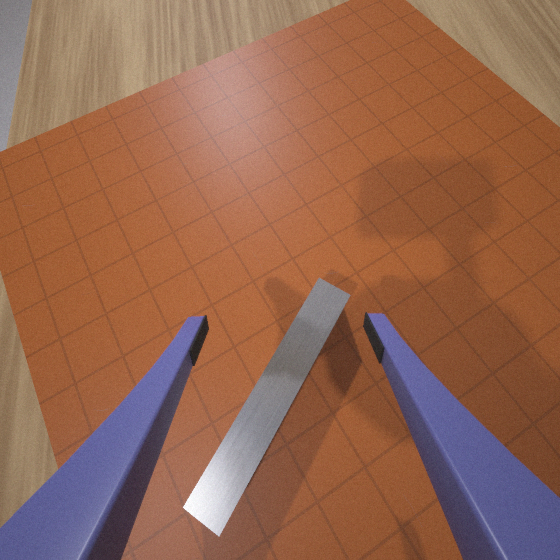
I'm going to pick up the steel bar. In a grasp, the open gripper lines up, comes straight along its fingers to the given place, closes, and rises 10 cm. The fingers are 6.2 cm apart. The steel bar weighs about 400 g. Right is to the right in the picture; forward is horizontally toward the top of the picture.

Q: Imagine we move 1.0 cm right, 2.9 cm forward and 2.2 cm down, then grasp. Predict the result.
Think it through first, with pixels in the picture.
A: Open fingertips: [243, 270] and [365, 268]
Their height above the table: 3.3 cm
Way in: clear.
Between the pads: nothing. They close 1.2 cm to the side of it.
Answer: The fingers miss it, and close on air.

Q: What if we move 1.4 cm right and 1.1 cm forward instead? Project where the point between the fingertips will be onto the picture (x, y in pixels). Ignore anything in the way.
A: [320, 292]

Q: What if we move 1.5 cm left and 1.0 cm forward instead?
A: [248, 297]

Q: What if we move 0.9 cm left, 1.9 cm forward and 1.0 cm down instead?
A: [266, 281]

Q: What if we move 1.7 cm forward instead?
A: [285, 280]
